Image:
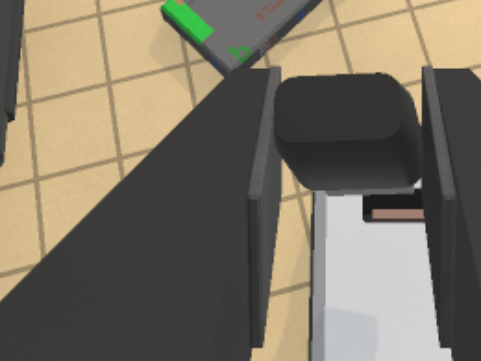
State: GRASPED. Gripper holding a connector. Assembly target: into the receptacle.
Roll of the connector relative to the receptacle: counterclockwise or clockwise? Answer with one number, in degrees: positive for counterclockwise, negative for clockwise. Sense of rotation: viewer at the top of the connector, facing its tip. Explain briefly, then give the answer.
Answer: Across its tip, its midline runs from (327, 179) to (414, 176)
Matched to the receptacle, that would run from (327, 179) to (414, 176)
So it's rolled about 0°
Answer: 0
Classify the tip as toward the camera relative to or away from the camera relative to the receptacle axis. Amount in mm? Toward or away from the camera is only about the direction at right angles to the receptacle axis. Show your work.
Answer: Tip at (370, 178), receptacle at (405, 205)
Gap along the axis ≈ 11.4 mm
Pushed straight in, it lands at (369, 205)
Its miss has a component of 3.8 px toward the camera
Scale that way ≈ 6.94 px/mm
Offset = 3.8 / 6.94 = 0.5 mm
Answer: Toward, 0.5 mm
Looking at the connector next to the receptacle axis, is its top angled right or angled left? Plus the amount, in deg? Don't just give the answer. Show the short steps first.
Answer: Tip at (370, 178)
30 mm back along its center line: (341, 115)
If it were straight, that would be at (374, 87)
The difference has a component of 30.0 px left
At about 8.72 px/mm, that's 30.0 / 8.72 = 3.4 mm
Its top leans asin(3.4 / 30) = 7° that way, so its tip points right
Answer: Left, 7°
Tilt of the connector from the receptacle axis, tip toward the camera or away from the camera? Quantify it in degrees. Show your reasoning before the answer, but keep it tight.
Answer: Tip at (370, 178)
30 mm back along its center line: (341, 115)
If it were straight, that would be at (374, 87)
The difference has a component of 30.0 px toward the camera
At about 8.31 px/mm, that's 30.0 / 8.31 = 3.6 mm
Its top leans asin(3.6 / 30) = 7° that way, so its tip points away from the camera
Answer: Away, 7°
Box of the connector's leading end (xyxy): [327, 159, 414, 196]
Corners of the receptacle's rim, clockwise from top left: (362, 188), (447, 188), (449, 223), (362, 223)
